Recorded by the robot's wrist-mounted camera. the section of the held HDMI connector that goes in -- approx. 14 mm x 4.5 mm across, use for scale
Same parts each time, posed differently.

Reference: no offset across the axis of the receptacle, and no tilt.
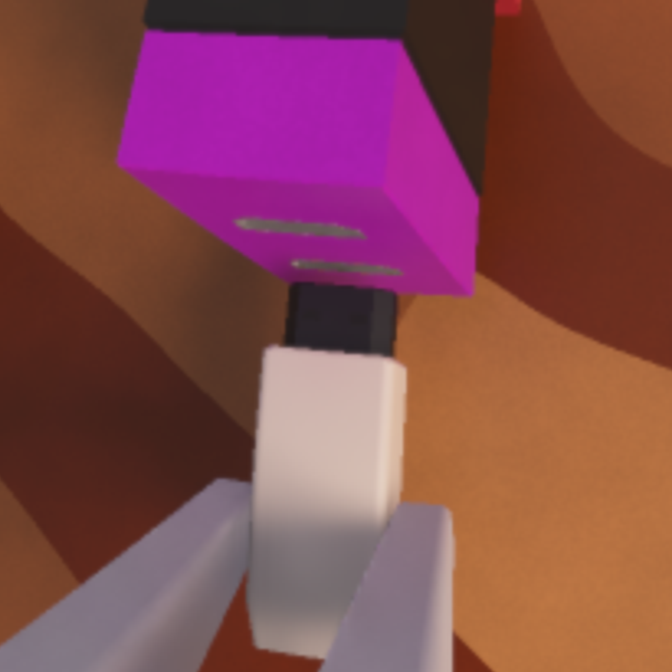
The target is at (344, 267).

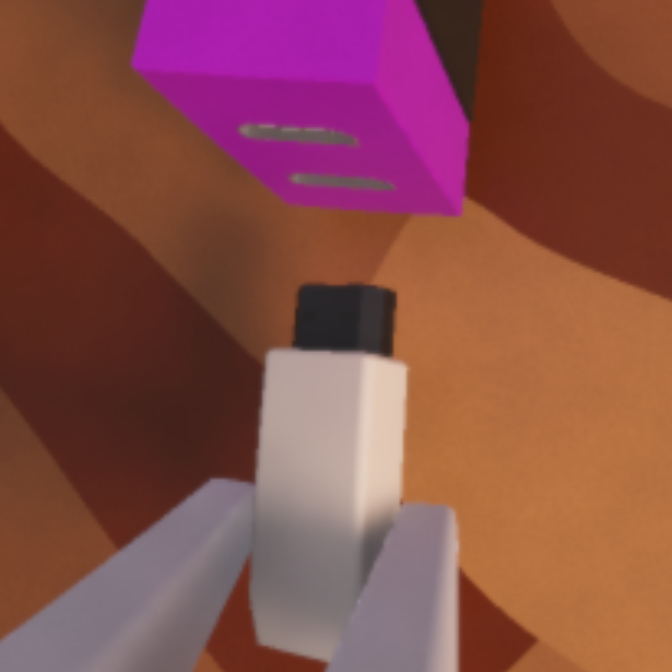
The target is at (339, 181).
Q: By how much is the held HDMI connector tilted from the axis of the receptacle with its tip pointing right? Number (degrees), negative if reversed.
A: 0
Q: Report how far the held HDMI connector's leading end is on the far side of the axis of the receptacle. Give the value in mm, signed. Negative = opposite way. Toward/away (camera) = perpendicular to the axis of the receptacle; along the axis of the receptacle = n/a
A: -4.8

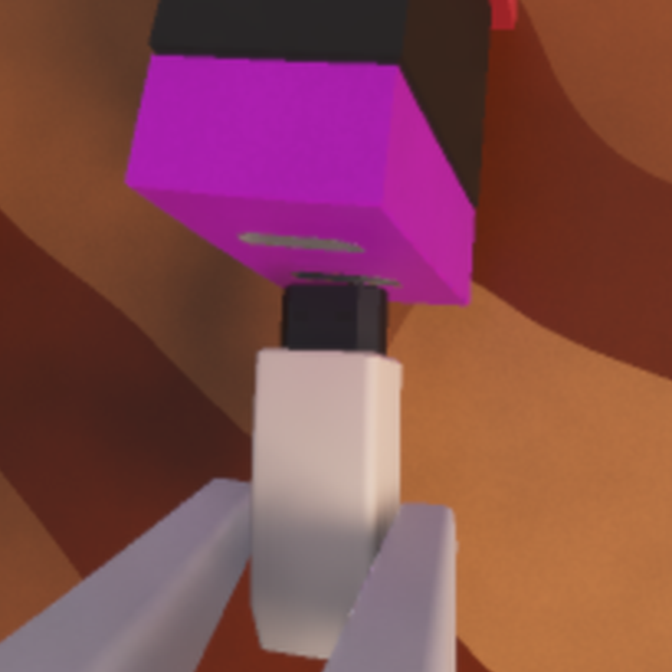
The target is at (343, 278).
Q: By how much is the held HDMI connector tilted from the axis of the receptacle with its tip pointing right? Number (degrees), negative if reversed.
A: -2

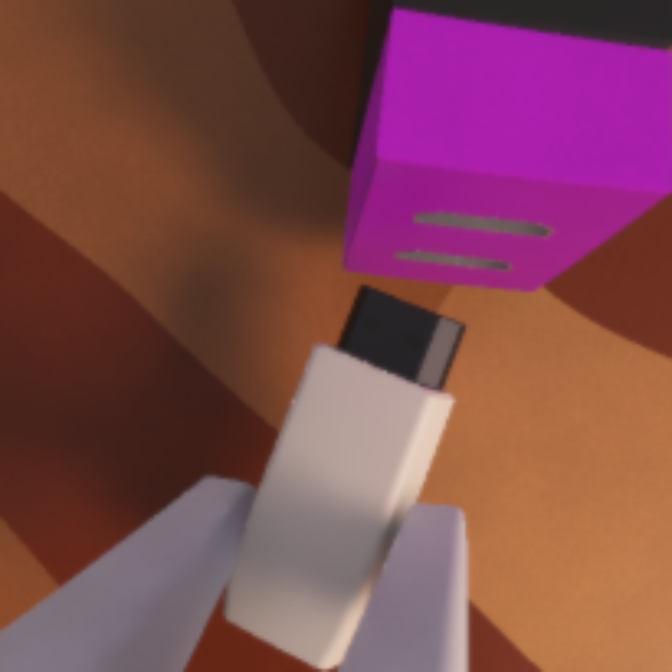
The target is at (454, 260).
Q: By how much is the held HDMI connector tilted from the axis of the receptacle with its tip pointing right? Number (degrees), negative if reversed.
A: 17

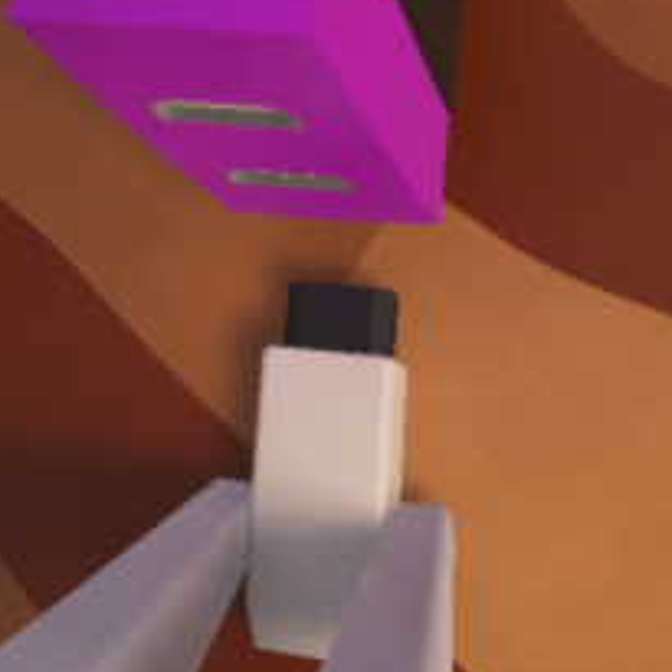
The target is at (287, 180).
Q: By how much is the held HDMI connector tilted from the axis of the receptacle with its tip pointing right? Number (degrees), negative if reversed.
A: 0
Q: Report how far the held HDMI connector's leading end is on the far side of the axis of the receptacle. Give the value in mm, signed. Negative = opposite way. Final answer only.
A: 20.2

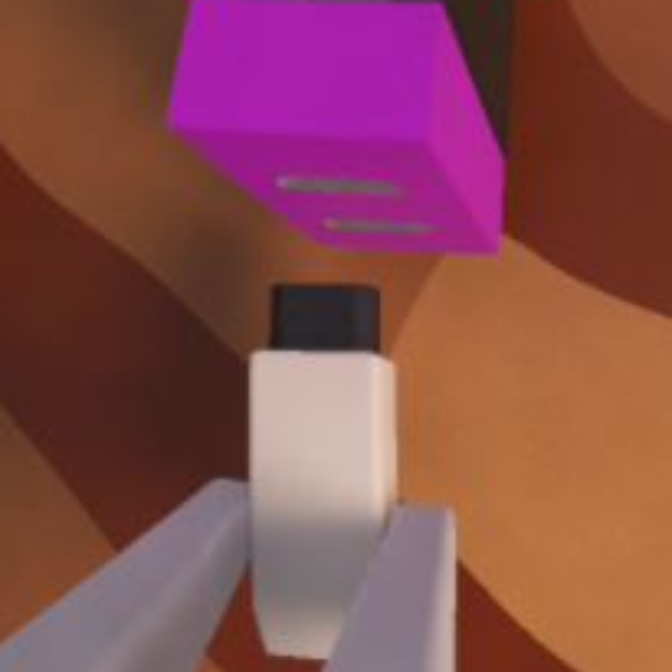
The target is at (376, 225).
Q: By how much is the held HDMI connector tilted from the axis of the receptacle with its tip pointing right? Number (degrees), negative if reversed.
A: -4
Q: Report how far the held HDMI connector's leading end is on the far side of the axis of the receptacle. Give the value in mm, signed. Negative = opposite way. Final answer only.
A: -2.4

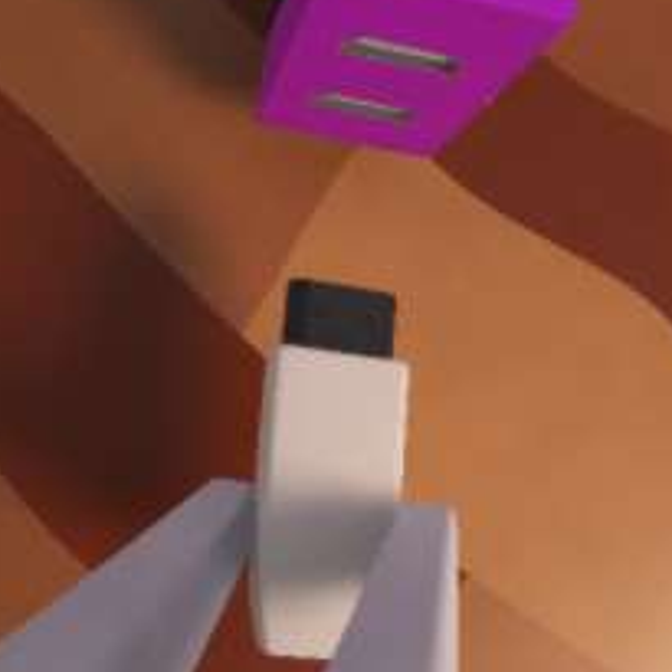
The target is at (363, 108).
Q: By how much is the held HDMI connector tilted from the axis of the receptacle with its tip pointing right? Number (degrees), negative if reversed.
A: 0
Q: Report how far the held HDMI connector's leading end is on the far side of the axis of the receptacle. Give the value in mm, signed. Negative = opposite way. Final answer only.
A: 0.1
